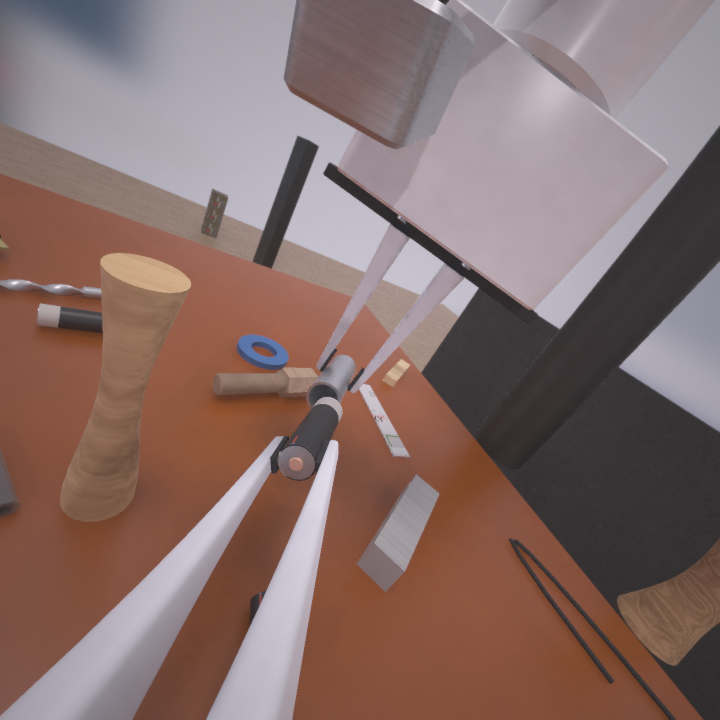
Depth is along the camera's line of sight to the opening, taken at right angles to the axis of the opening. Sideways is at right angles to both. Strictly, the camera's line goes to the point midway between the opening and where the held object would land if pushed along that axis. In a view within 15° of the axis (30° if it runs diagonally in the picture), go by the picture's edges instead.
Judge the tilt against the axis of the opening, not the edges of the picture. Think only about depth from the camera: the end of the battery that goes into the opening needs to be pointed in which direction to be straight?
Toward the camera
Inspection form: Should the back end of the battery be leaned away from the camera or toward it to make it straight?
The back end should be leaned 2° away from the camera.
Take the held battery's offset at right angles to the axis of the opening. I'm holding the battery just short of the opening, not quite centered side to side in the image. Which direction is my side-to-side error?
Rightward.
